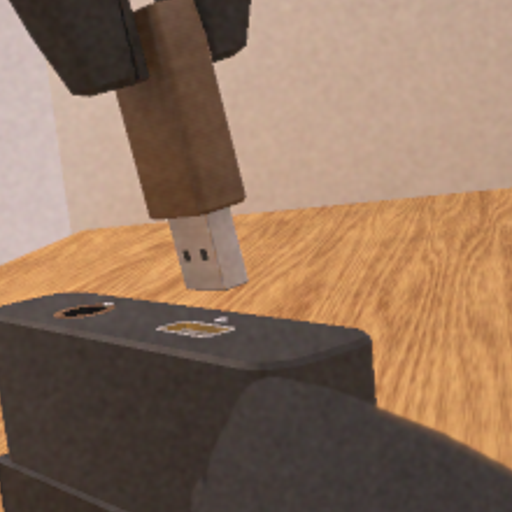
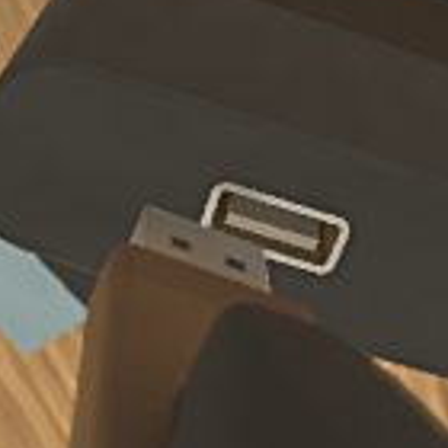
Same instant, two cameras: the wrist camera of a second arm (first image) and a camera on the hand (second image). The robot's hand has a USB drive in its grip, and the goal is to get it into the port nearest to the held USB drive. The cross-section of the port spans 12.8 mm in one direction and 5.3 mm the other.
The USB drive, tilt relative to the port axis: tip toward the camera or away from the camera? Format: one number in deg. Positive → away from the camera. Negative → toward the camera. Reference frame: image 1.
0
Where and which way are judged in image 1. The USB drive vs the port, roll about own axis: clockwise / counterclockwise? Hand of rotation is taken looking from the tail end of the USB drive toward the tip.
clockwise
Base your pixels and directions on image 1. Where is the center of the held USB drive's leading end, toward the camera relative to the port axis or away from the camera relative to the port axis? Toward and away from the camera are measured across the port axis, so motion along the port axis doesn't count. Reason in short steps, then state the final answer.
Image 1: tip at (217,286), port at (194,328)
Image 2: tip at (196,244), port at (274,228)
Let g be the gap along the axis, d the offset away from image 1's camera, and s the offset to the right in image 1
s ≈ 4.2 mm
In image 1 it looks 6.1 mm out along the axis: 0.98 g + 0.21 d = 6.1
In image 2 it looks -7.2 mm across the axis (right is positive): 0.62 d - 0.79 s = -7.2
Solving: g = 7.6 mm, d = -6.3 mm
Final answer: toward
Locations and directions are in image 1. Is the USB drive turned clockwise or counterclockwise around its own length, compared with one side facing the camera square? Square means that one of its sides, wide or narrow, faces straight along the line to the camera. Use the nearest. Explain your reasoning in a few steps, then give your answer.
Across its tip, its midline runs from (204,291) to (228,282)
Square to the camera, that would run from (202,290) to (231,282)
So it's rolled about 29° counterclockwise
Final answer: counterclockwise
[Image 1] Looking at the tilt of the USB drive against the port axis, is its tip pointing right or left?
right
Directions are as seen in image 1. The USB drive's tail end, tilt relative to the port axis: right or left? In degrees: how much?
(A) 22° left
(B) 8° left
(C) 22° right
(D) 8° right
B
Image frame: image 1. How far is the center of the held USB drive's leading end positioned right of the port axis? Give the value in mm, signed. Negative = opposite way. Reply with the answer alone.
4.2
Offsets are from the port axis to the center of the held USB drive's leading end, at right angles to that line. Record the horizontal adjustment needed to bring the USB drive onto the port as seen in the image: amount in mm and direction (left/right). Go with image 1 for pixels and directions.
4.2 mm left
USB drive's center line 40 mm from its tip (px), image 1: (148,25)
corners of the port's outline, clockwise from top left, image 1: (159,328), (184,321), (232,329), (205,336)
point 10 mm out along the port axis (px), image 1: (187,268)
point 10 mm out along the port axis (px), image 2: (270,284)
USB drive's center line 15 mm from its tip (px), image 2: (200,330)
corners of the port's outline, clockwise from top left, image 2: (222,188), (343,226), (324,267), (206,231)
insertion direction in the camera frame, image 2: [0.12, -0.47, 0.88]
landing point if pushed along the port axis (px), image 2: (204,204)
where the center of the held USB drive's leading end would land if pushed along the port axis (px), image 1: (222,333)
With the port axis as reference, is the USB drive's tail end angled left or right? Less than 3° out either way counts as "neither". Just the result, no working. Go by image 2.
right
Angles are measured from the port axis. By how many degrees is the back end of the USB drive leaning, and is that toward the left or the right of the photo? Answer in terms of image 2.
6°, toward the right.
